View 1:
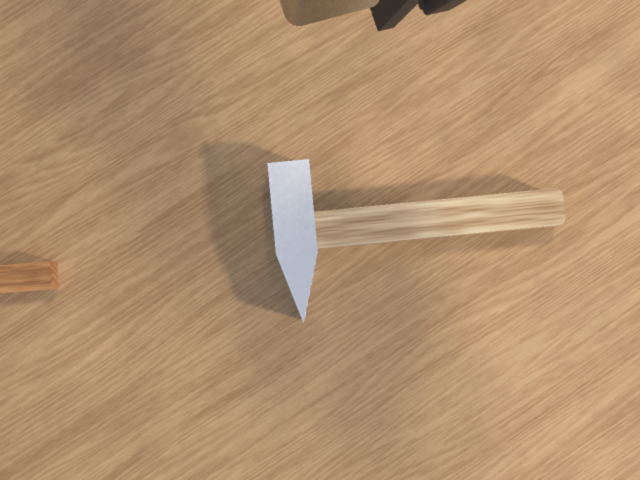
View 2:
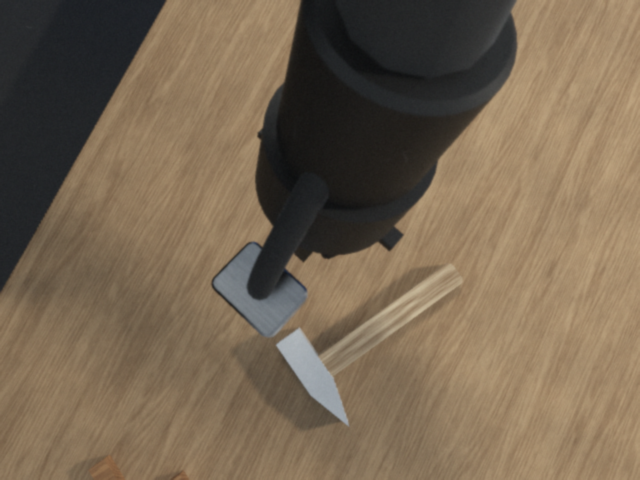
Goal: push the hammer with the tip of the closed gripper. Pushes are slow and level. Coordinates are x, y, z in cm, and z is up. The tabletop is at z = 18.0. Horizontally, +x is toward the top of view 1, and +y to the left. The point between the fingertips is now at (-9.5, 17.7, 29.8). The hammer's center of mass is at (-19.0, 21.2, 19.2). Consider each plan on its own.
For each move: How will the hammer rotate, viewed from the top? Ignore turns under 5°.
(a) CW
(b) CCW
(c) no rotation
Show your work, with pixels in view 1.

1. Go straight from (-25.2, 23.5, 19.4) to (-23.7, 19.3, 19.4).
Center of mass: (308, 226)
Path: (269, 328) to (339, 303)
Looking along the push, its line passes 5.1 cm right of the center of mass.
Pushing on the right turns it counterclockwise.
Answer: b

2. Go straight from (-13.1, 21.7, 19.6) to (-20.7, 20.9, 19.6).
Center of mass: (308, 226)
Path: (300, 130) to (312, 254)
Looking along the push, its line passes 0.1 cm left of the center of mass.
That leaves almost no lever to turn it.
Answer: c

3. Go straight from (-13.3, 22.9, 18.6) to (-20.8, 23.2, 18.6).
Center of mass: (308, 226)
Path: (281, 137) to (276, 255)
Looking along the push, its line passes 1.9 cm right of the center of mass.
Pushing on the right turns it counterclockwise.
Answer: b

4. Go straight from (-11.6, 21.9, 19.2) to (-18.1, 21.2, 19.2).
Center of mass: (308, 226)
Path: (297, 108) to (307, 211)
The line of the push goes through the center of mass.
That leaves almost no lever to turn it.
Answer: c

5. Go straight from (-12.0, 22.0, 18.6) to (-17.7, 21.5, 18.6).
Center of mass: (308, 226)
Path: (294, 116) to (303, 206)
Looking along the push, its line passes 0.2 cm right of the center of mass.
That leaves almost no lever to turn it.
Answer: c
